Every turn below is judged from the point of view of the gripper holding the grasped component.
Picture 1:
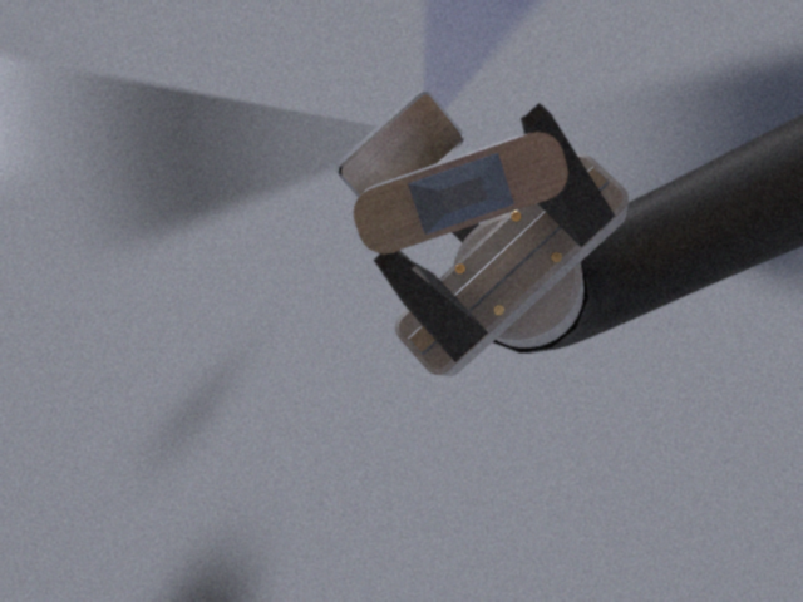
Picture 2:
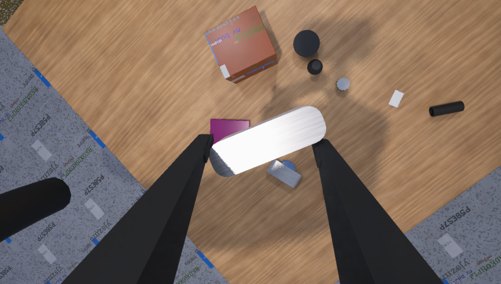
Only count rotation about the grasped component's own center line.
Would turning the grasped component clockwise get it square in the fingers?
Yes
